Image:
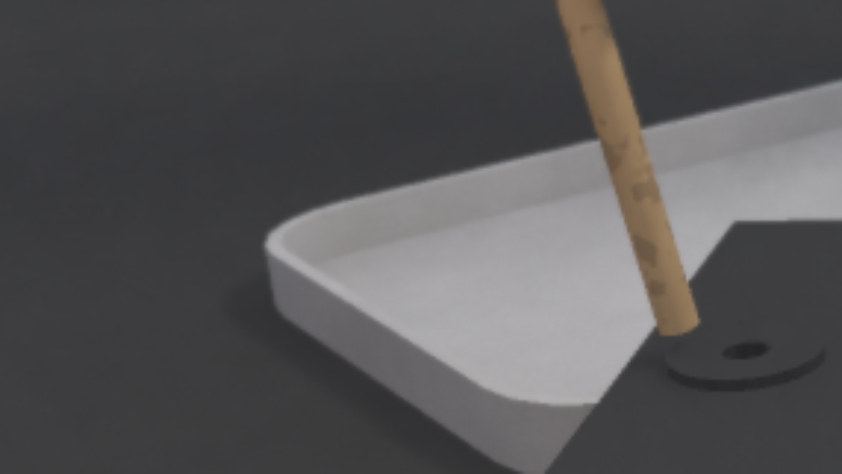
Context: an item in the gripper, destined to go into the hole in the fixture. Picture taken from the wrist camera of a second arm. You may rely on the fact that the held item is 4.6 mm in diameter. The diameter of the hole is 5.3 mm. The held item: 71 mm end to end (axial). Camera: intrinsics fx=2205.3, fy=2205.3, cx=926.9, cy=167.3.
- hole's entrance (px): [745, 349]
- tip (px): [679, 327]
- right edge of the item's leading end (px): [699, 321]
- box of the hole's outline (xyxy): [721, 340, 769, 358]
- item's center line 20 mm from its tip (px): [627, 159]
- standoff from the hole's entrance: 2.3 mm
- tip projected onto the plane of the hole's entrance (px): [681, 346]
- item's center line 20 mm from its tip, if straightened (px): [659, 153]
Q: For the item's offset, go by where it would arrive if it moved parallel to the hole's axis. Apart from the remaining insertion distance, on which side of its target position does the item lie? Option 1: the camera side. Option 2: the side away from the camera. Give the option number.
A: 2
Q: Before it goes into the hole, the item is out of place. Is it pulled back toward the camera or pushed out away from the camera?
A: Pushed out
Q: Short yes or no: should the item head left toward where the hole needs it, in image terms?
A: No
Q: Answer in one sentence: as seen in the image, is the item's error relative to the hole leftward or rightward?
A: Its error is leftward.
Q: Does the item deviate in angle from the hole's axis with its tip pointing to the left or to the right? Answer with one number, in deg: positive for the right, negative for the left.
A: 10
